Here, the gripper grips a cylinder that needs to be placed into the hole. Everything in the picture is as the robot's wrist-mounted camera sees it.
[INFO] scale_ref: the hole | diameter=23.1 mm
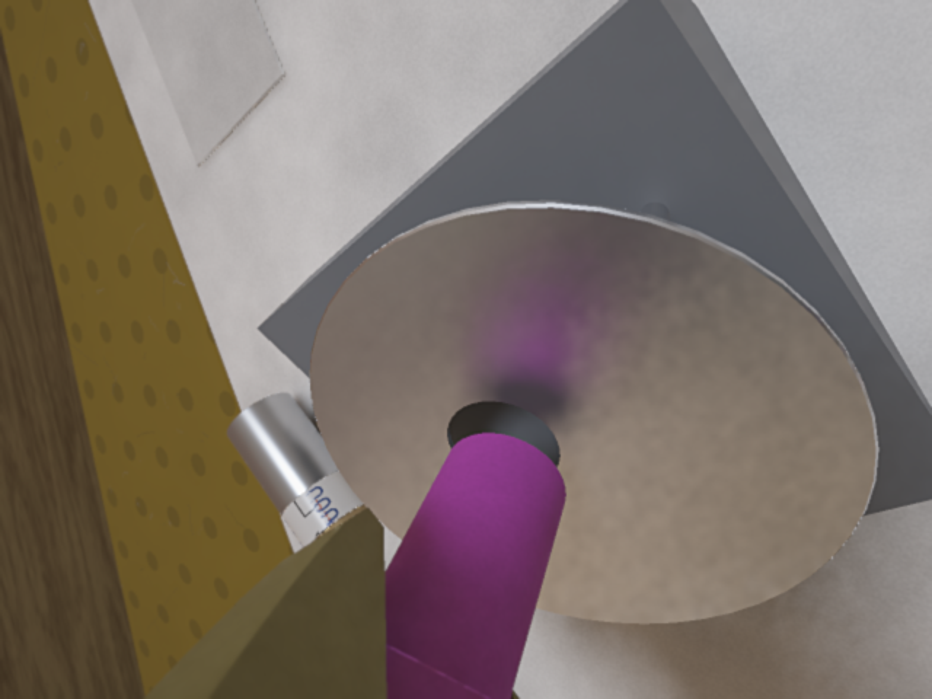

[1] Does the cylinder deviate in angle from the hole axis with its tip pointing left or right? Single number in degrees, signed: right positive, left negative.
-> 3
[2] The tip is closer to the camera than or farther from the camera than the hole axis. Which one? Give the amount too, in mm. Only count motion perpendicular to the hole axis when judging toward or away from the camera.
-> closer, 2 mm
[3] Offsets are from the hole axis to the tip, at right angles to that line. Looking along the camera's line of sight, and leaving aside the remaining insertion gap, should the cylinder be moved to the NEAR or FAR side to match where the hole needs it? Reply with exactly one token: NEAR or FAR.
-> FAR
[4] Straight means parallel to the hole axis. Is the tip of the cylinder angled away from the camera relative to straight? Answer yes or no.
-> yes
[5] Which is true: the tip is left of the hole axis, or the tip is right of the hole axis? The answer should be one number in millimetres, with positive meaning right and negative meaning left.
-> 3
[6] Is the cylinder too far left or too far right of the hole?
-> right
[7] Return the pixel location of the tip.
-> (504, 482)
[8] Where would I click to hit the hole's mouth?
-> (502, 446)
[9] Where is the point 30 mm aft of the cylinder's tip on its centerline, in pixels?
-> (445, 627)
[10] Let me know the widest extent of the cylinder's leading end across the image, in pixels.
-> 126 px
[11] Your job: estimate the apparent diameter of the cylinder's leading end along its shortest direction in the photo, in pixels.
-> 86 px
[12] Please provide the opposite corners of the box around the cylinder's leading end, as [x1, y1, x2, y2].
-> [446, 433, 566, 528]
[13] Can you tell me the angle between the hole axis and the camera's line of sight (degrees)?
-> 47°
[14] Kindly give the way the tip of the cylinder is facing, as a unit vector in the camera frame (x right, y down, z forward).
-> [0.33, -0.51, 0.79]
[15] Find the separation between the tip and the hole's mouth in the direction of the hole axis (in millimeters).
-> 10 mm
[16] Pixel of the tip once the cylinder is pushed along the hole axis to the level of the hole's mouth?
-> (516, 444)
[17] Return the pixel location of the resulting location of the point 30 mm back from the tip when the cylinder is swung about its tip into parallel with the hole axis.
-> (453, 637)
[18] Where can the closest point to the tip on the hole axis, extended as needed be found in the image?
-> (488, 484)
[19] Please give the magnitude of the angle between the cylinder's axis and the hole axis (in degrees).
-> 4°
